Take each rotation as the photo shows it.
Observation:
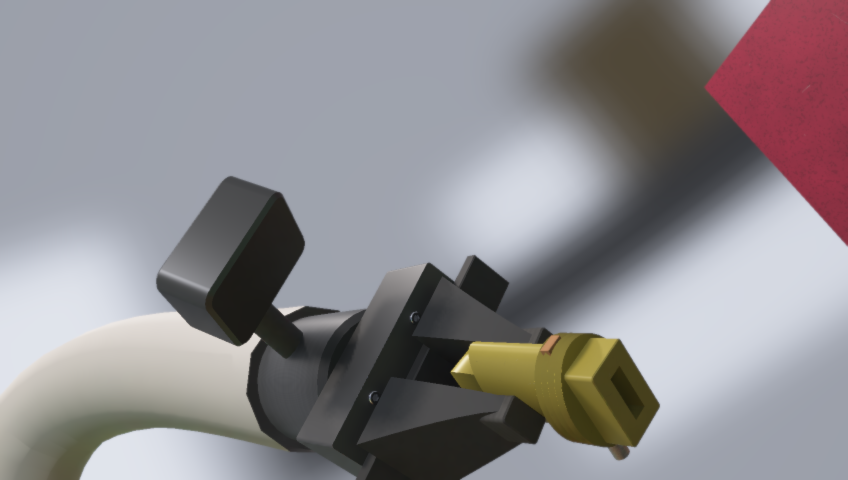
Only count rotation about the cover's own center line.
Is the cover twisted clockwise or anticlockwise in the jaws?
Clockwise
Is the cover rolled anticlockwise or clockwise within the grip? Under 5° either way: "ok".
Clockwise
